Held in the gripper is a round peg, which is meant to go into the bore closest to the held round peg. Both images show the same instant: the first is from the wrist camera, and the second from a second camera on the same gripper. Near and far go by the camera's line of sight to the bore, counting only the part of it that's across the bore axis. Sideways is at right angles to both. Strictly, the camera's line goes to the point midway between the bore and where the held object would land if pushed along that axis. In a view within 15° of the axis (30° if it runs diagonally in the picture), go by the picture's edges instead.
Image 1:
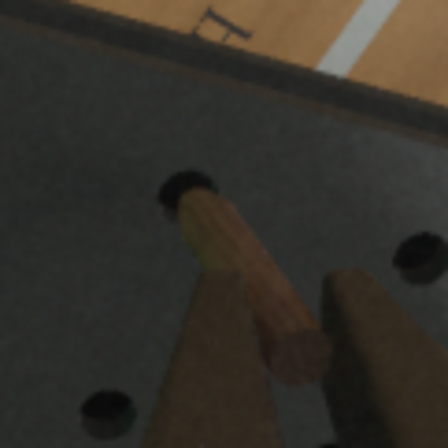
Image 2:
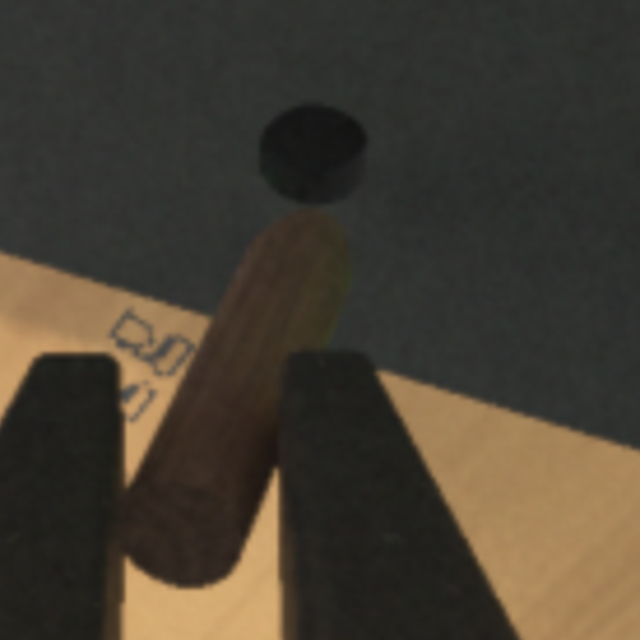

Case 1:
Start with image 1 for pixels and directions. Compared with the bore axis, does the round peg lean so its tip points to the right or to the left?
left
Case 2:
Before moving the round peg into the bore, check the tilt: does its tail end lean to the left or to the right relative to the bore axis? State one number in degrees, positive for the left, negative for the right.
-7.7
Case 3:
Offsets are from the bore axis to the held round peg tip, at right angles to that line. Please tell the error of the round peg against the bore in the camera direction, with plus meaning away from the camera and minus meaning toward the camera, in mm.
-2 mm
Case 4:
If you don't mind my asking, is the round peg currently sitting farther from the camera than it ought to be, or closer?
closer
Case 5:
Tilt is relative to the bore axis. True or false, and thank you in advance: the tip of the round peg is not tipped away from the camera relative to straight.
True
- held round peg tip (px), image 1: [196, 205]
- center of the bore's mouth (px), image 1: [188, 198]
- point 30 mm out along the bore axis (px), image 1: [235, 320]
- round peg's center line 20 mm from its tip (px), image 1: [258, 294]
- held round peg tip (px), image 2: [312, 240]
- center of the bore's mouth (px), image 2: [314, 155]
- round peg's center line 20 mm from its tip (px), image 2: [235, 408]
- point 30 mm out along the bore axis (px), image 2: [288, 437]
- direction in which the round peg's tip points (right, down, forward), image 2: [0.26, -0.56, 0.78]
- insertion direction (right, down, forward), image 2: [0.09, -0.63, 0.77]
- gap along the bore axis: 7 mm
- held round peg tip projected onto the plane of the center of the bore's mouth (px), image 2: [316, 185]
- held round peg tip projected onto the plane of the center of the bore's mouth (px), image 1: [186, 182]
